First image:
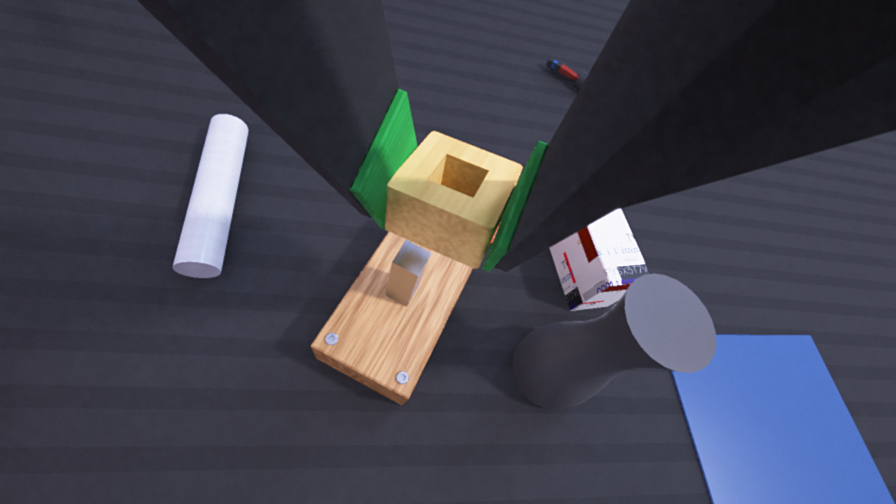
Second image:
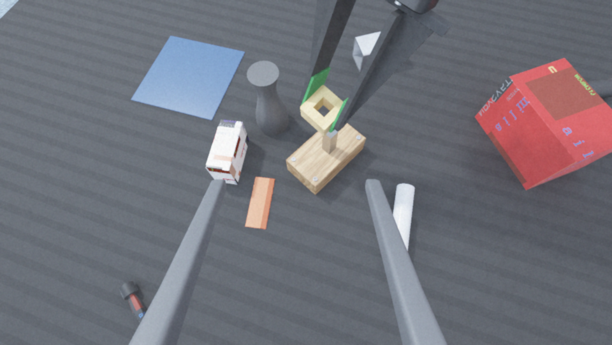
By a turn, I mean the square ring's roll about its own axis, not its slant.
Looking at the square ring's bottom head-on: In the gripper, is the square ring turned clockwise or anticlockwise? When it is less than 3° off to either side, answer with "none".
Anticlockwise
